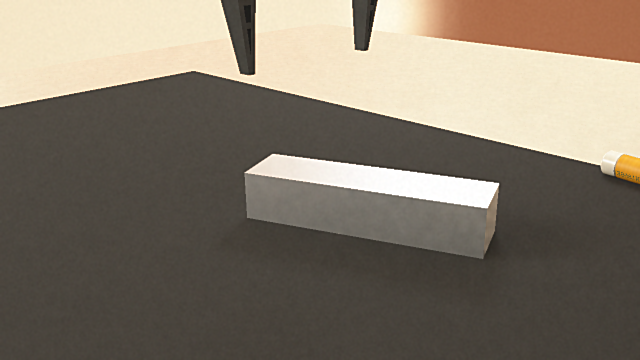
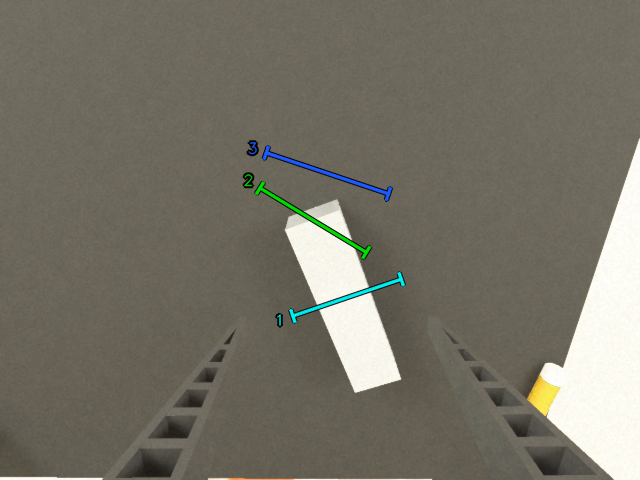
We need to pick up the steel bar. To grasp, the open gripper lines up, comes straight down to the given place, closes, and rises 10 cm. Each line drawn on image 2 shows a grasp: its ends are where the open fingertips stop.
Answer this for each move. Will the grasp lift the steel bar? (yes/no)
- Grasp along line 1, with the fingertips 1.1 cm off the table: yes
